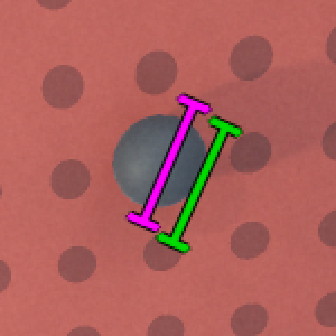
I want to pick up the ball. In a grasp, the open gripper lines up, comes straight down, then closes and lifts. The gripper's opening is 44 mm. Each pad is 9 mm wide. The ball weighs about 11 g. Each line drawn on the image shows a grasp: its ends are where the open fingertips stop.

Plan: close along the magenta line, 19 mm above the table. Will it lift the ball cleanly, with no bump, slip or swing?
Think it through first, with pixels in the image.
Open fingertips: (143, 221) and (194, 104)
Way in: clear.
The fingers overlap it by 14 mm from their tips.
Width at the pads: 31 mm
Once gripped, the pads press on it about 10° from head-on.
Weight: about 11 g
Center of mass: (158, 161), 3 mm horizontally from the middle of where it's gripped
The pads can hold that.
Answer: Yes
